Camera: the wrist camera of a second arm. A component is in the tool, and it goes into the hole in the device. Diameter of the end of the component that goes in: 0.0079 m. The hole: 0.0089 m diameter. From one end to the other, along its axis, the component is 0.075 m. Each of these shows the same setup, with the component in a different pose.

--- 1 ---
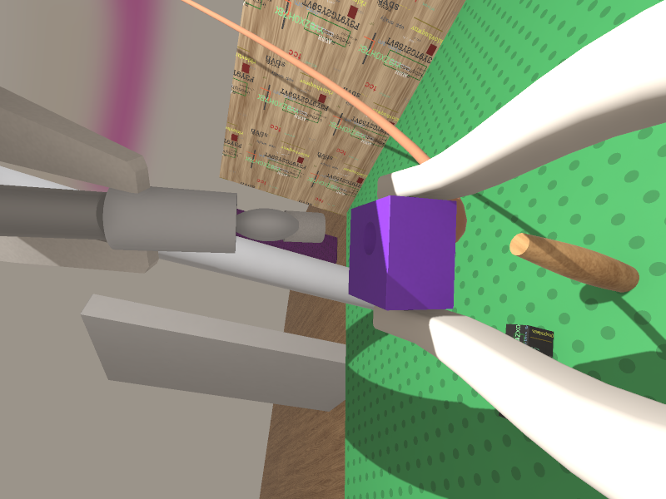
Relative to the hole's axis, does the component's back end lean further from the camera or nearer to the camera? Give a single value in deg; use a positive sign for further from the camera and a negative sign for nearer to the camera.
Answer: 0
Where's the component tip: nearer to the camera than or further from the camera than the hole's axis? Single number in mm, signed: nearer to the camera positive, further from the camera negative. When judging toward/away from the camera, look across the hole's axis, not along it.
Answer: -4
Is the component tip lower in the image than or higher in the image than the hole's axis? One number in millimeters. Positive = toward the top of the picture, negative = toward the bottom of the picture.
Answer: +2
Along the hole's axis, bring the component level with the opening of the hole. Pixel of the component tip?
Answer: x=364, y=230

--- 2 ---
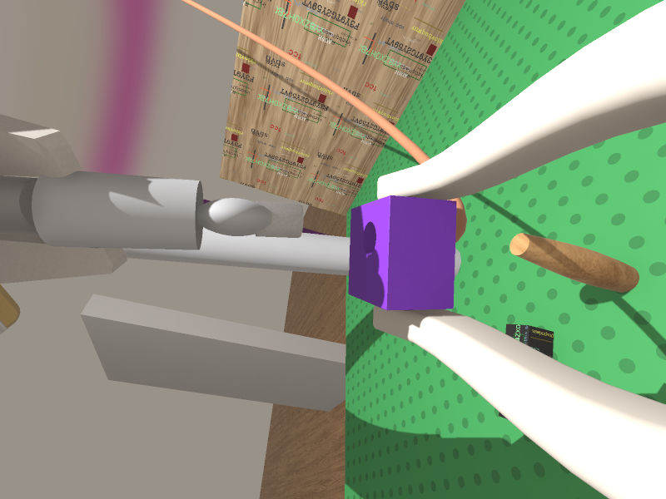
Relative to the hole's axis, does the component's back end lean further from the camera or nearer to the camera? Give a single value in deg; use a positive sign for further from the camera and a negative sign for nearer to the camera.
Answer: 0
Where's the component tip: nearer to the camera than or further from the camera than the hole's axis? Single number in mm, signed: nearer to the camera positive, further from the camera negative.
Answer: +5
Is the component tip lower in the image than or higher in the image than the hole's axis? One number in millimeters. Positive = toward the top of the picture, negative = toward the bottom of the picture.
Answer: +3
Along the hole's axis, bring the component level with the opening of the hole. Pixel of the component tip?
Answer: x=377, y=225

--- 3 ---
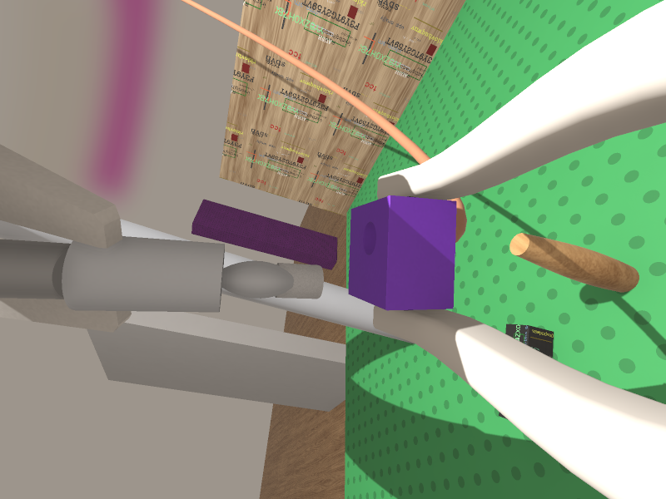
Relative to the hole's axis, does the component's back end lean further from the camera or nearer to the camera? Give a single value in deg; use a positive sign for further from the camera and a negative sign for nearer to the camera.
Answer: -1
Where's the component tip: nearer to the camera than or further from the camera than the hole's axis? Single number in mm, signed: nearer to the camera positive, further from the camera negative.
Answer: +5
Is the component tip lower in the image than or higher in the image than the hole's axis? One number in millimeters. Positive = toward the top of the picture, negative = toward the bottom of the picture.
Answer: -11
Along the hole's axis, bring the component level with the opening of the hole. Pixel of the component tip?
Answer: x=376, y=282

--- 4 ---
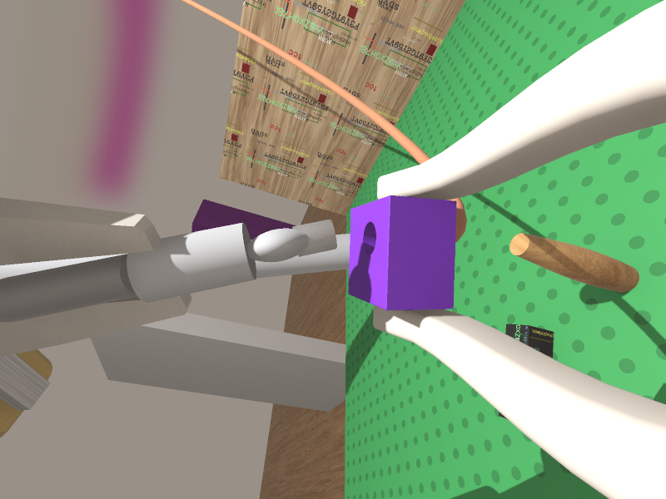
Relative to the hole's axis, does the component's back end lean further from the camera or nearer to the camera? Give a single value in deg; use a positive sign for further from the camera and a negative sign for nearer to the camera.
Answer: +9
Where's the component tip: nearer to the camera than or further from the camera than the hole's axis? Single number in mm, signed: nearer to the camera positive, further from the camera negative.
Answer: -1
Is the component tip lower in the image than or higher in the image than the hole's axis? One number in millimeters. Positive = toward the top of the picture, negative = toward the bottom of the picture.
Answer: +1
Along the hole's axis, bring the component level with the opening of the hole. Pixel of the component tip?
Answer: x=367, y=235

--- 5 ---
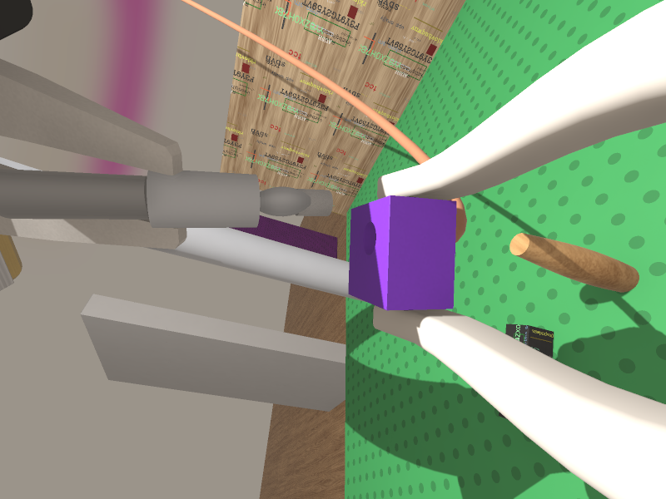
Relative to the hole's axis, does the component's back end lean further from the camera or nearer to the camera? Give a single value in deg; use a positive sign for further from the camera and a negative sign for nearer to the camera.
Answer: -6
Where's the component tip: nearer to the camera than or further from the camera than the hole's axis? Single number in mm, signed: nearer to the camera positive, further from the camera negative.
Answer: -16
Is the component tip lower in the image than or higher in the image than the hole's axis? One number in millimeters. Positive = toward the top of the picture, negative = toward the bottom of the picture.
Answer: +9
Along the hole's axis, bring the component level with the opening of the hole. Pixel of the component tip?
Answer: x=351, y=204

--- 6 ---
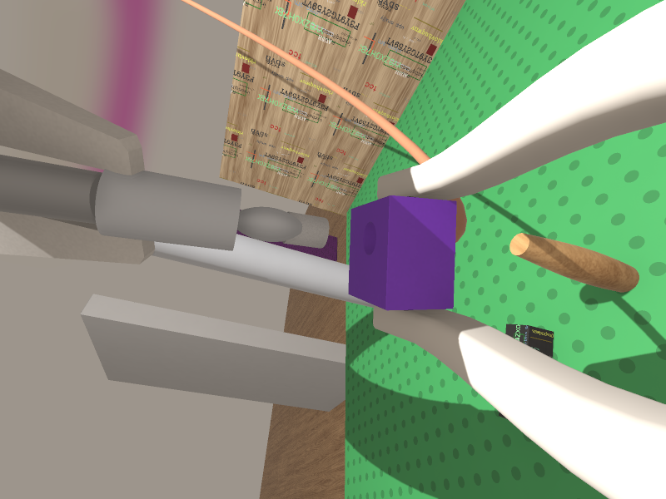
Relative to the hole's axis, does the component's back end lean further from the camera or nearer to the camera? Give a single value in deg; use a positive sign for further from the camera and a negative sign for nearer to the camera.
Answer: -4
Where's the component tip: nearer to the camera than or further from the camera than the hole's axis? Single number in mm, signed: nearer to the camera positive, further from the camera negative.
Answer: -1
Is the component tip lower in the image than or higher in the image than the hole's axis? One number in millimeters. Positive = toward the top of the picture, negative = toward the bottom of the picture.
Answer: +1
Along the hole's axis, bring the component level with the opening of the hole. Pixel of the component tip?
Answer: x=367, y=235

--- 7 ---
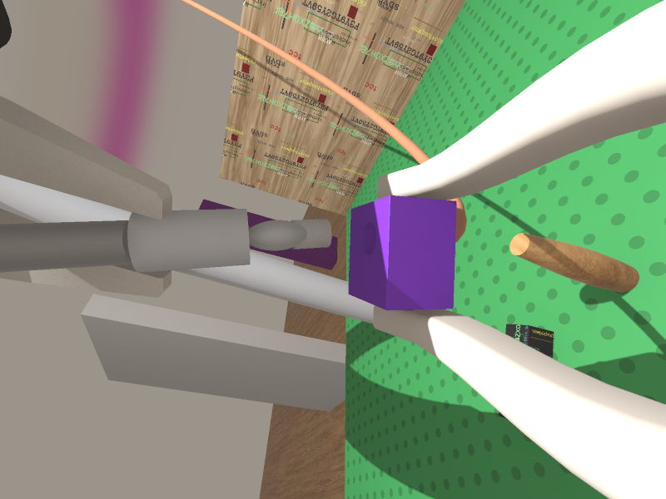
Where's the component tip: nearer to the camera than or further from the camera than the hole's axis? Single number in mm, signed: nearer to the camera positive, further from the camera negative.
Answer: -8
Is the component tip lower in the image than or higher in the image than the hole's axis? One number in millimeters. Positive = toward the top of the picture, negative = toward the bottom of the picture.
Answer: +1
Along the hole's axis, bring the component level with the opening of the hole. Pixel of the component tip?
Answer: x=358, y=234

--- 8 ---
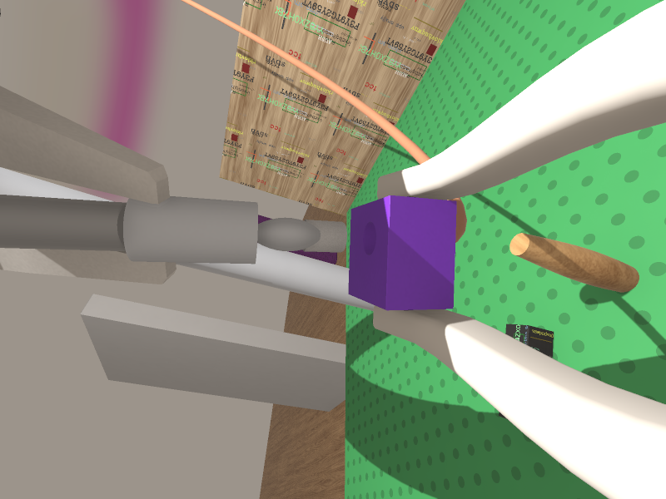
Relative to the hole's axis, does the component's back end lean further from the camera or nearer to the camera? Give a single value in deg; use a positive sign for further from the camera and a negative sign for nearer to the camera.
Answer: 0
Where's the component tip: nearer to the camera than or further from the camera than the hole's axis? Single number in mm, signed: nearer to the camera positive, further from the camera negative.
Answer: 0
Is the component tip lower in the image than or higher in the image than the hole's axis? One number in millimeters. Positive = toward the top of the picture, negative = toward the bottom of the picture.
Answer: 0
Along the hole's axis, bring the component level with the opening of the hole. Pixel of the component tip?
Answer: x=369, y=238
